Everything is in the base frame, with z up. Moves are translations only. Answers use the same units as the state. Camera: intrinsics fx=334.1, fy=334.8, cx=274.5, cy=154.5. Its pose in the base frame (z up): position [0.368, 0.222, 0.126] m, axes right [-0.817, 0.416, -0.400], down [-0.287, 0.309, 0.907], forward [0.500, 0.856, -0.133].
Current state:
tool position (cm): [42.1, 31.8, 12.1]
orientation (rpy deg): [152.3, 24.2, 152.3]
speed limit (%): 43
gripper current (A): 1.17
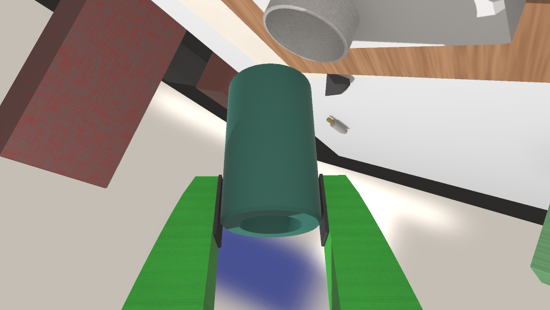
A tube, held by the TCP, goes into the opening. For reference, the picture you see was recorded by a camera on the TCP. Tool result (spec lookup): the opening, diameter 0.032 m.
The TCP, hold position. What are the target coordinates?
[42.1, 31.8, 12.1]
